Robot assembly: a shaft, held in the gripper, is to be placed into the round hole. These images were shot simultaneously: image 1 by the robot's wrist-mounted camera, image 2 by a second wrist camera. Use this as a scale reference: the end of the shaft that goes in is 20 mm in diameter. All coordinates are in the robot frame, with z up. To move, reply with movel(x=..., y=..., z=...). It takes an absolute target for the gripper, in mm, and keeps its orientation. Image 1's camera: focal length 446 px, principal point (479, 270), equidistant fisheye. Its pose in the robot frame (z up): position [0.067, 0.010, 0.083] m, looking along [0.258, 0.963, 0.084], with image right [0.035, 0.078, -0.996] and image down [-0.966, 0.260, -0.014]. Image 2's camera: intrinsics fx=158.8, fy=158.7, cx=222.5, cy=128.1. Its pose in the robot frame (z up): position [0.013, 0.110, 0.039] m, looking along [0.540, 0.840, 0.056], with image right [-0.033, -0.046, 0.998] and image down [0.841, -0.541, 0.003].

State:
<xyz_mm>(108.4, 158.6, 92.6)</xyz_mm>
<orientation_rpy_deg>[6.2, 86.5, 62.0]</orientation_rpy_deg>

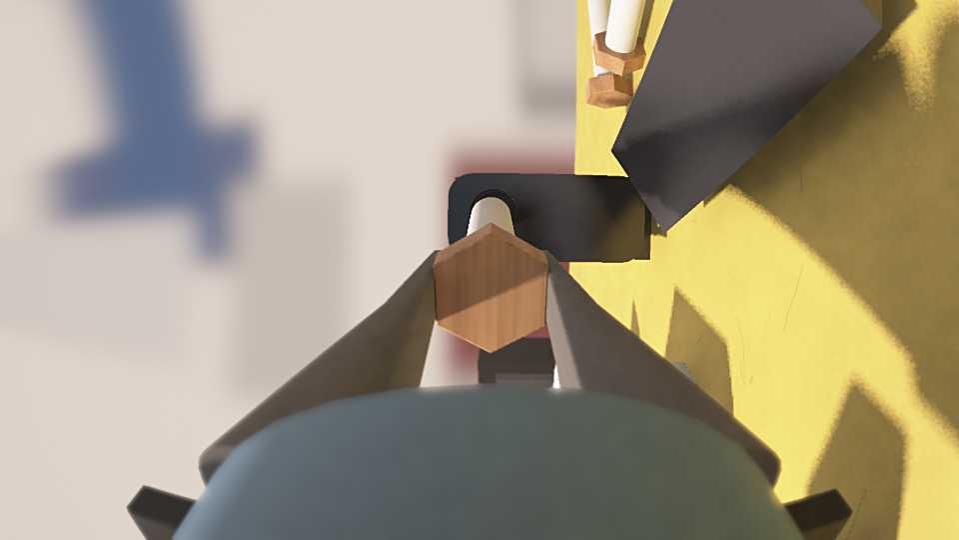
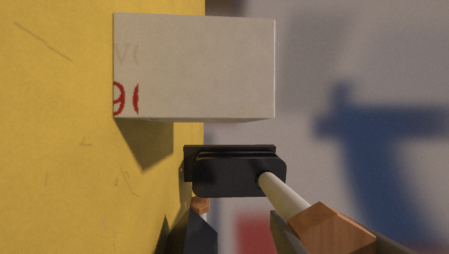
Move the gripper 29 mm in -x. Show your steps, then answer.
Now at (108.4, 158.6, 92.6)
Move by (-29.0, 0.0, 0.0)
x: 108.4 - 29.0 = 79.4
y: 158.6 + 0.0 = 158.6
z: 92.6 + 0.0 = 92.6
So: movel(x=79.4, y=158.6, z=92.6)
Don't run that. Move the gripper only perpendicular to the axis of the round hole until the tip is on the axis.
movel(x=110.1, y=157.9, z=91.9)
